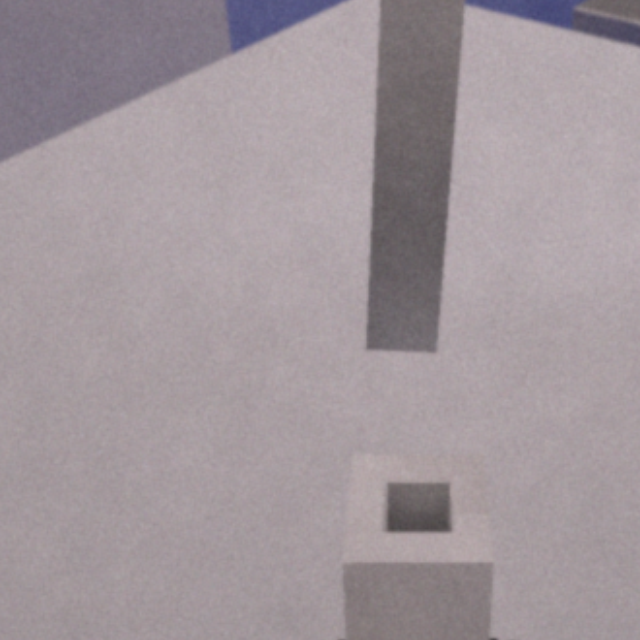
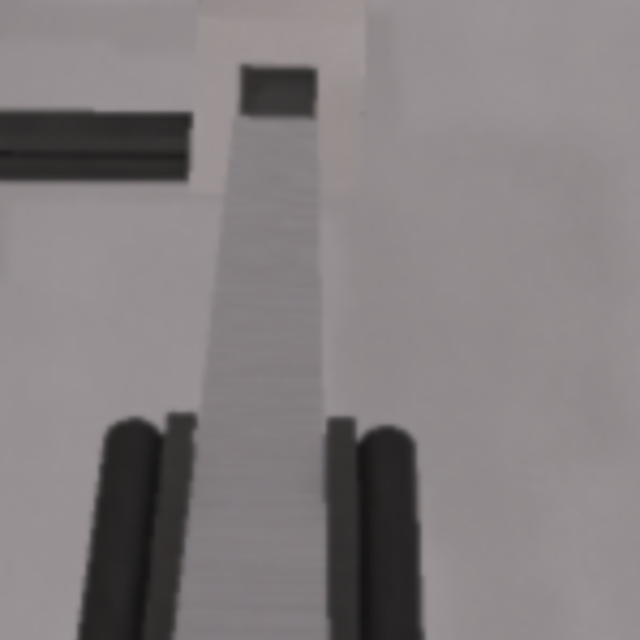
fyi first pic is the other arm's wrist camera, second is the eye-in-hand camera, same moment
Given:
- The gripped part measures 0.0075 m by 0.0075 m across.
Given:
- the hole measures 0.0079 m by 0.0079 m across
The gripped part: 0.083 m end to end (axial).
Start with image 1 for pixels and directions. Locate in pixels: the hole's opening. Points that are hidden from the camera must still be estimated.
(418, 504)
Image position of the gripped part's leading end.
(402, 330)
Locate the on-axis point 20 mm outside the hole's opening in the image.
(419, 371)
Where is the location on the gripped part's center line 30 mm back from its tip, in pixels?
(417, 72)
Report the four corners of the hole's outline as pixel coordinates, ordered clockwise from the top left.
(387, 480), (449, 480), (451, 529), (385, 530)
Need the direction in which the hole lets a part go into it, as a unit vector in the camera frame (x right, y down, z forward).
[-0.02, 0.91, 0.41]
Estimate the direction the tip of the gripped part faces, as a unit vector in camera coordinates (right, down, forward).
[-0.07, 0.91, 0.40]
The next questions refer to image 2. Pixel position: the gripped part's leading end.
(273, 161)
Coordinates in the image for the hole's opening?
(277, 107)
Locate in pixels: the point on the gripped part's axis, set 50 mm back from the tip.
(260, 435)
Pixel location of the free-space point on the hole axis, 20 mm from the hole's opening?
(274, 165)
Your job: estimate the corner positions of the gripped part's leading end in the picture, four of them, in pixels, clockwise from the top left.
(233, 116), (318, 119), (314, 205), (229, 203)
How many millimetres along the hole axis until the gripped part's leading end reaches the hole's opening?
26 mm
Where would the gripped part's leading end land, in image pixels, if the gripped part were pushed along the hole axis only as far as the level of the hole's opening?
(278, 87)
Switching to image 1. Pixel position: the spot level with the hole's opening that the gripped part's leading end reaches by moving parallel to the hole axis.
(402, 505)
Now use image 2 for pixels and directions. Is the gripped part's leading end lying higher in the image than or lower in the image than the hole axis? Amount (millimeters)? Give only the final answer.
Higher, 2 mm
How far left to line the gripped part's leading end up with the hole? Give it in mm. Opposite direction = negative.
0
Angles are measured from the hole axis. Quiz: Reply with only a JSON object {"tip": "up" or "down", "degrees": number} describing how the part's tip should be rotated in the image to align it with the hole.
{"tip": "down", "degrees": 3}
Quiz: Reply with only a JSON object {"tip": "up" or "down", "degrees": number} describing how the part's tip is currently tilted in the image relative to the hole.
{"tip": "up", "degrees": 3}
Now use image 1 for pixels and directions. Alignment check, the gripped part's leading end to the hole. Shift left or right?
Right
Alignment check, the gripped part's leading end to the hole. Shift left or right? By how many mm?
Right, 2 mm
